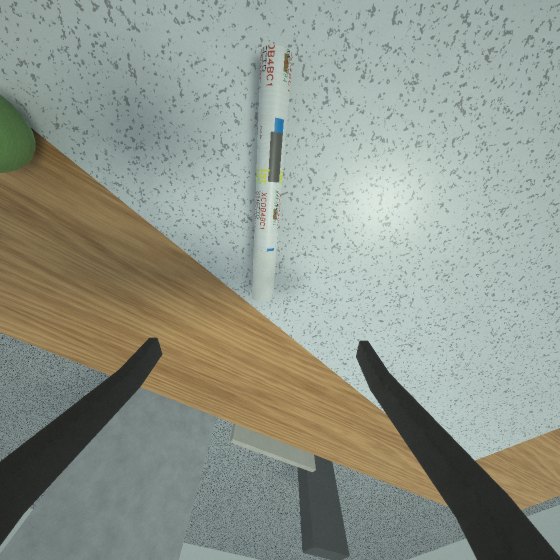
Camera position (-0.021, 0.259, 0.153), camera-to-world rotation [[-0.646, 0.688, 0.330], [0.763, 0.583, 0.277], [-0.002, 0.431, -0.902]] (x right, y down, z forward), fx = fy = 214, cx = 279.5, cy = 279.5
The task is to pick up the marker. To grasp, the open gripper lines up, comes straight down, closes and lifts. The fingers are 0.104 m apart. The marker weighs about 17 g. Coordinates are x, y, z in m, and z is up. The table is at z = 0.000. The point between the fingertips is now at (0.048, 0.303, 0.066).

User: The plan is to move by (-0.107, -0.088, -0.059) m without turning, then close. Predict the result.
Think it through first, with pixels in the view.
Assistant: Open fingertips: (156, 47) and (365, 51)
Their height above the table: 0.008 m
Way in: clear.
The fingers overlap it by 0.008 m from their tips.
Width at the pads: 0.015 m
Once gripped, the pads press on it head-on.
Weight: about 17 g
Center of mass: (267, 202), 0.069 m horizontally from the middle of where it's gripped
The pads can hold that.
Answer: It's held firmly, and lifts cleanly.
